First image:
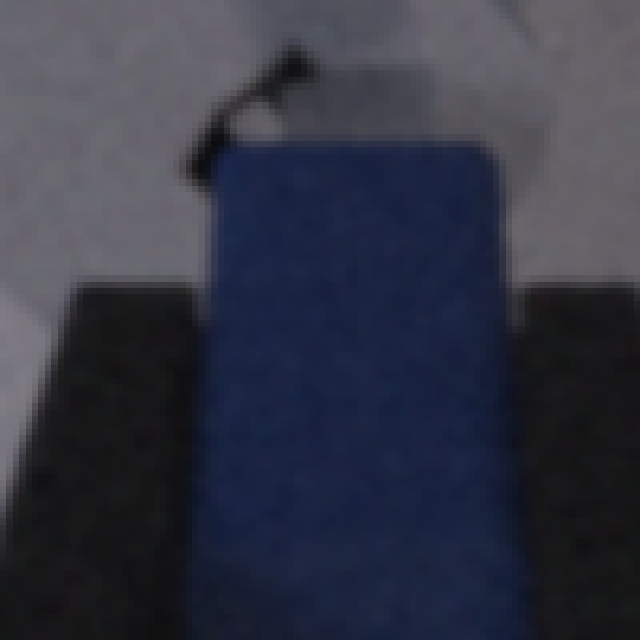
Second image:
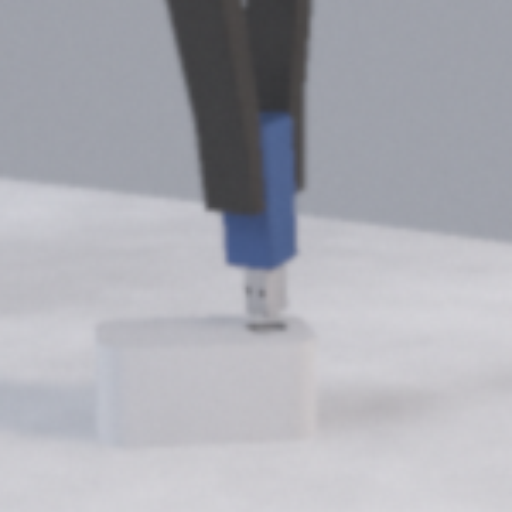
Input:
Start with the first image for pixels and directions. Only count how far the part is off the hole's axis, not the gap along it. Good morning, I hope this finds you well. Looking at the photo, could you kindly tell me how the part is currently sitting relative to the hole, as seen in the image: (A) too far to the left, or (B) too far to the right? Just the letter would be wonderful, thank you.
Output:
B
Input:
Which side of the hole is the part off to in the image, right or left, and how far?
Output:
Right, 4 mm
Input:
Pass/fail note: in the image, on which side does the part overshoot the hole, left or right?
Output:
Right
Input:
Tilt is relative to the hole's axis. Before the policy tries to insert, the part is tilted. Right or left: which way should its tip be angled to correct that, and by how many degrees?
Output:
Left, 8 degrees
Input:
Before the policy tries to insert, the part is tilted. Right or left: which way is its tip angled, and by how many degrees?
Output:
Right, 8 degrees
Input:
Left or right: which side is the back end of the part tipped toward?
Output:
Left
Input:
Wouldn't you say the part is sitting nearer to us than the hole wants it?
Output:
Yes
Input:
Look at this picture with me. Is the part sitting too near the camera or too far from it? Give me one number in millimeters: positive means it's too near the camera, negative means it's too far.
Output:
+2 mm
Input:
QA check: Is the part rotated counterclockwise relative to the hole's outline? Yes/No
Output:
No
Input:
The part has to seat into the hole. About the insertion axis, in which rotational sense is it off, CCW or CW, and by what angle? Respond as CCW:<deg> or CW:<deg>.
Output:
CW:38
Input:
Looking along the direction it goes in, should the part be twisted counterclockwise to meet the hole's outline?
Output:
Yes.
